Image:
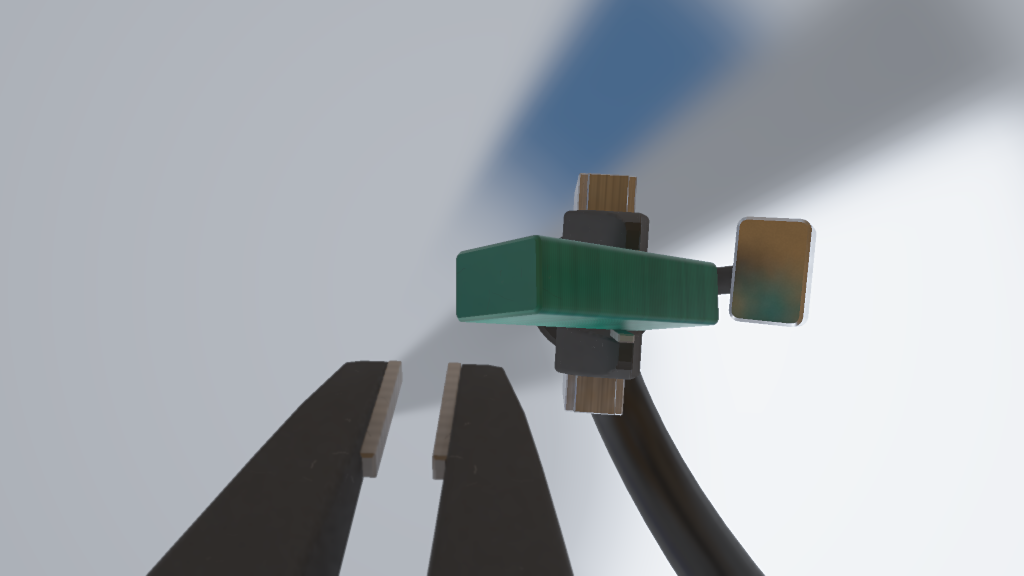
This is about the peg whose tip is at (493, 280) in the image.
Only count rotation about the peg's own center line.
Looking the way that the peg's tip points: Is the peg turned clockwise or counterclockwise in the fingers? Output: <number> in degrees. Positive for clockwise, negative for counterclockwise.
8
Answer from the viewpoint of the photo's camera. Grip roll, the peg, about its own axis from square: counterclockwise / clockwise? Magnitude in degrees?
8° counterclockwise
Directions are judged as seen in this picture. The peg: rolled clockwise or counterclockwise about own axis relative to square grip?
counterclockwise
